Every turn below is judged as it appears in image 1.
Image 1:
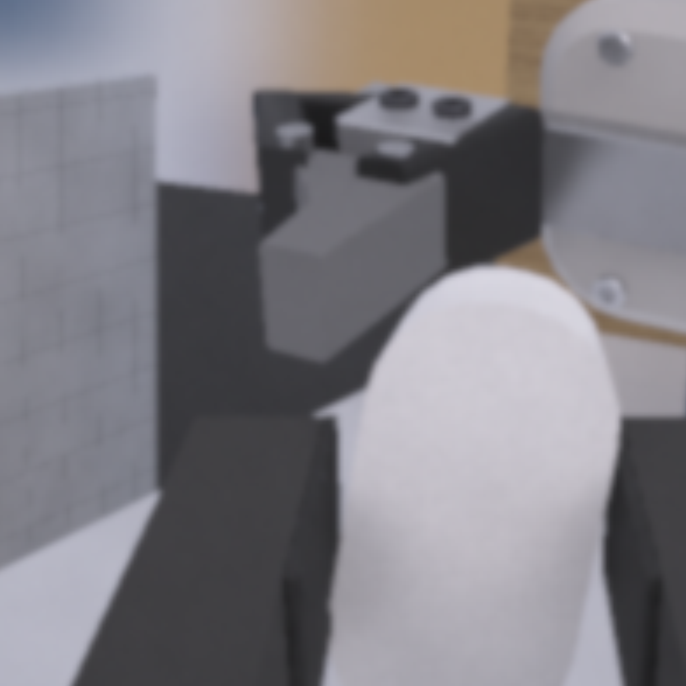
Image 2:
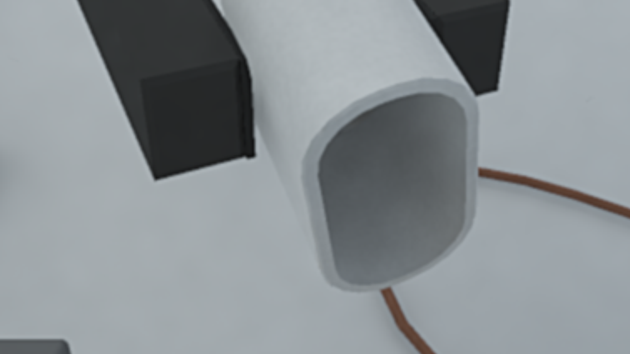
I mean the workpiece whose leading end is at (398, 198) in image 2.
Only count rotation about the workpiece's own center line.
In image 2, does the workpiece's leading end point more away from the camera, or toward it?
toward

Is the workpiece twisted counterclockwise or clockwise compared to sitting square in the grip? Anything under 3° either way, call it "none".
clockwise
